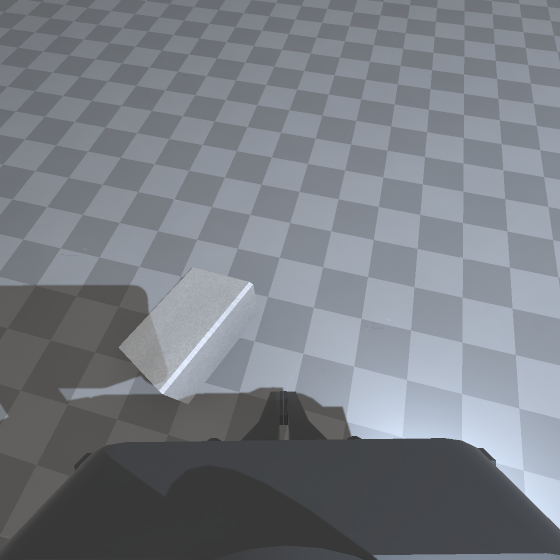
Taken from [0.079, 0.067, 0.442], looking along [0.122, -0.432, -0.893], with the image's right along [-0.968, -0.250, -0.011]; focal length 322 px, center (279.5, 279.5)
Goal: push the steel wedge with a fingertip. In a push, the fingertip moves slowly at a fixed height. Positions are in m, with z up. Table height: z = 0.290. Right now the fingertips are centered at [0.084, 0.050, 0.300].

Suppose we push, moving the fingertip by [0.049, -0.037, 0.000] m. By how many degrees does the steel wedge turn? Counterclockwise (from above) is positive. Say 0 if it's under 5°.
28

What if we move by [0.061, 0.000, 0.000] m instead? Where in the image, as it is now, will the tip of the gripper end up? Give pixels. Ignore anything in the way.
[149, 359]
